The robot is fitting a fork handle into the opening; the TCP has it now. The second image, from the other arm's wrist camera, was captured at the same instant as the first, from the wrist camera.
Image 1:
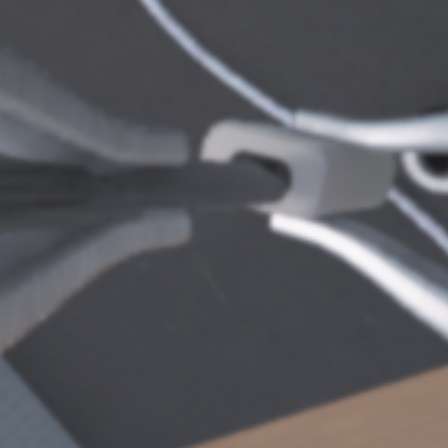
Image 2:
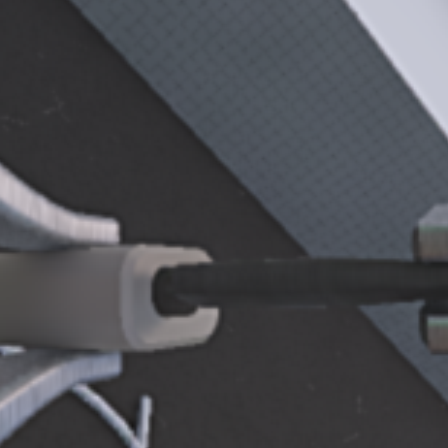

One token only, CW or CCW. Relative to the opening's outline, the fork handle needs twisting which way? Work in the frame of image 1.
CCW

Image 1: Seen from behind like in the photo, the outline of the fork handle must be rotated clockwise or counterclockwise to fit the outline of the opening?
counterclockwise

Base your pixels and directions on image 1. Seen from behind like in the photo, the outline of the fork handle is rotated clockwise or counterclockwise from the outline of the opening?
clockwise

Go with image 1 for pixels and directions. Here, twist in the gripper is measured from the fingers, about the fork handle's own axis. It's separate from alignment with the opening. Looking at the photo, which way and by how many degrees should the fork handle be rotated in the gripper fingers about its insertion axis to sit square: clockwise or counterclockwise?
counterclockwise, 31°

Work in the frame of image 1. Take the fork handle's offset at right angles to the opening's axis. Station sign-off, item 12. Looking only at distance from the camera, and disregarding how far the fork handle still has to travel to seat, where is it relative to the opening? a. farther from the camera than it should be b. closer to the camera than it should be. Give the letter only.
b

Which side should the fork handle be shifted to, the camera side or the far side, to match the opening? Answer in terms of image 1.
The far side, 3.7 mm.

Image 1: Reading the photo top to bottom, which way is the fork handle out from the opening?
Toward the bottom

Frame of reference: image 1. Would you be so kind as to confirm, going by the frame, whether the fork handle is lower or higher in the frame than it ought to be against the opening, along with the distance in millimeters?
Lower, 2.1 mm
